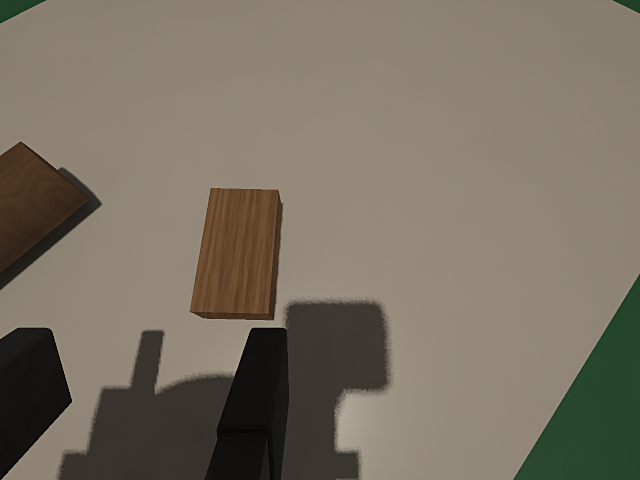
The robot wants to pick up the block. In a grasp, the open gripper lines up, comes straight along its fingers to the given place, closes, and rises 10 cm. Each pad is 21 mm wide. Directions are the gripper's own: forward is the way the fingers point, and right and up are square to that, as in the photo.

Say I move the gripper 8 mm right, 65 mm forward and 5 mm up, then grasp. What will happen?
It's held firmly, and lifts cleanly.

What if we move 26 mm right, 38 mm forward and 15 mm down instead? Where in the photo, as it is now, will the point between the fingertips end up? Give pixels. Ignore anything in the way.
(274, 332)

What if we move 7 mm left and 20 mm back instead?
(78, 431)

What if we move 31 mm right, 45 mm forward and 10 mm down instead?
(288, 311)
